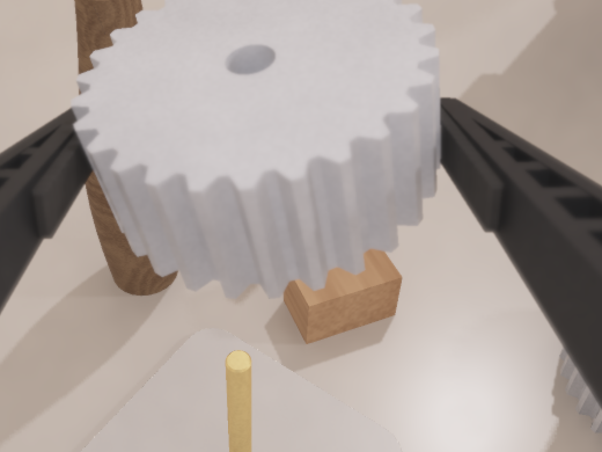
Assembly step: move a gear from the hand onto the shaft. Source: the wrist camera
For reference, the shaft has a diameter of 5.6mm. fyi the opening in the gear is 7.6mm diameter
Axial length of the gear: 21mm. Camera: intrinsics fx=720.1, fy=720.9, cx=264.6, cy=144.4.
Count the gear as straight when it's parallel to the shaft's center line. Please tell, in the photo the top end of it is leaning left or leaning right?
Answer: left
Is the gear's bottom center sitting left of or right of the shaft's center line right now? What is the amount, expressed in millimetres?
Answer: Right, 6.6 mm
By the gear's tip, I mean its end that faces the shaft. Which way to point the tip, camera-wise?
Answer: Toward the camera.
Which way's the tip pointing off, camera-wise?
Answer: Away from the camera.
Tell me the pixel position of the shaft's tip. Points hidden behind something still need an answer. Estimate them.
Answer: [238, 360]
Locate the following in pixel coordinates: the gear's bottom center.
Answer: [273, 165]
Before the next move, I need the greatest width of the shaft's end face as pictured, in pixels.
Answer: 22 px
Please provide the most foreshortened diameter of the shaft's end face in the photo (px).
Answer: 19 px
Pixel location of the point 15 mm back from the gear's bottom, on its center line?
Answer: [257, 93]
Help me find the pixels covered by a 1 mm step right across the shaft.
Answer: 4.7
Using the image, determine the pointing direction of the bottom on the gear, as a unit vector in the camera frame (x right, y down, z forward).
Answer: [0.17, 0.74, 0.65]
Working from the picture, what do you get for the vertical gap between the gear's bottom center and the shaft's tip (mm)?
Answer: 54.3 mm
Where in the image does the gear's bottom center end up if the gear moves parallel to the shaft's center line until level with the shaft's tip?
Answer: [269, 360]
